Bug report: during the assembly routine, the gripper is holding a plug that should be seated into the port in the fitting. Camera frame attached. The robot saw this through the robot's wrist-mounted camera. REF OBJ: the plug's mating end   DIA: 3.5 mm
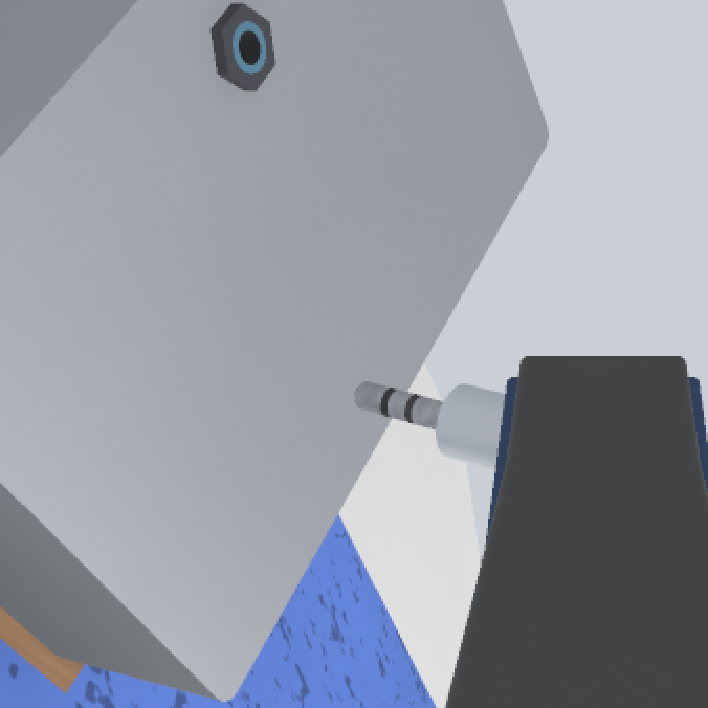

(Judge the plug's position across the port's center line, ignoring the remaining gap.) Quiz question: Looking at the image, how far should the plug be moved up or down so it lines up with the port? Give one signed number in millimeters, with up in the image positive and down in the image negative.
+39.1 mm
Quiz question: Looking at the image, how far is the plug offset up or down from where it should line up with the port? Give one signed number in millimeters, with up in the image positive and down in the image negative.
-39.1 mm
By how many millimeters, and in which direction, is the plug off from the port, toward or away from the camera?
8.4 mm away from the camera
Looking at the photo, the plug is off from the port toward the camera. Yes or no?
No
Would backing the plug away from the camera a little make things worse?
Yes
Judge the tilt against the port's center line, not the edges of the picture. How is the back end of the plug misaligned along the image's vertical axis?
Tilted down
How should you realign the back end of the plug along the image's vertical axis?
Tilt it up
